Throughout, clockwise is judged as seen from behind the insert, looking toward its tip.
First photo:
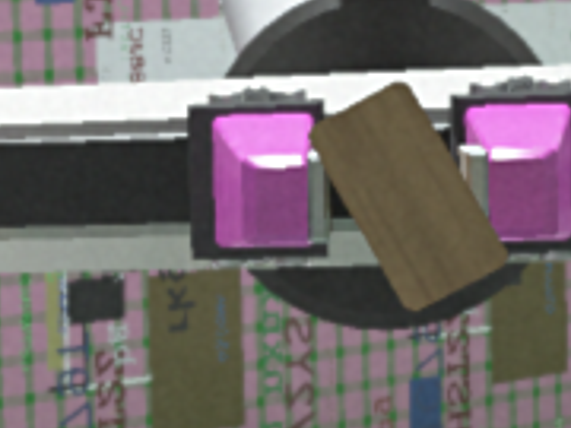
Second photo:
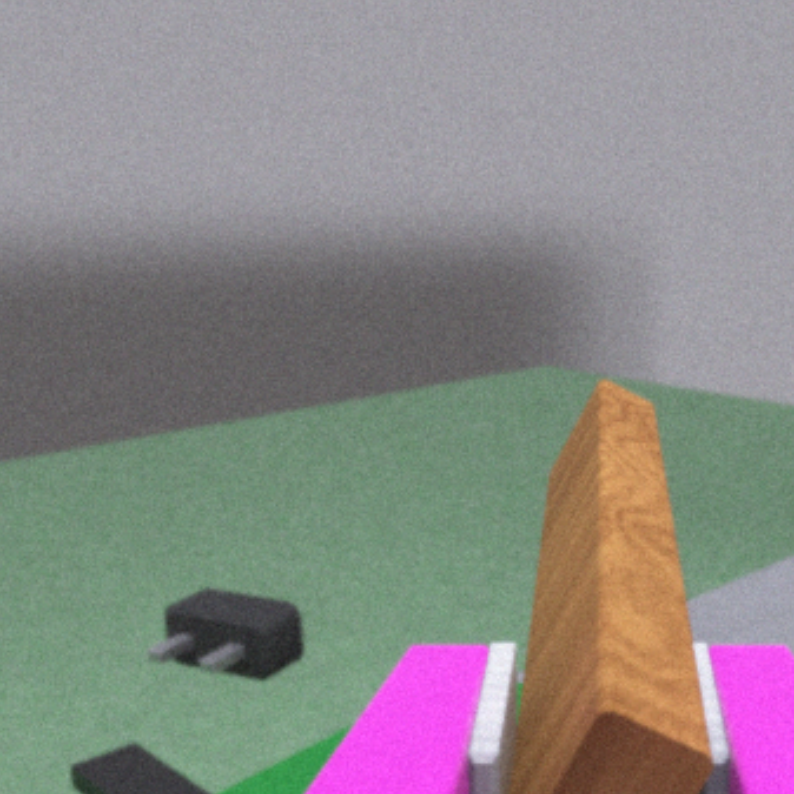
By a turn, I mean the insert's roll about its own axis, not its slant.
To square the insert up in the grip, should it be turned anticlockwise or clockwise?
Anticlockwise
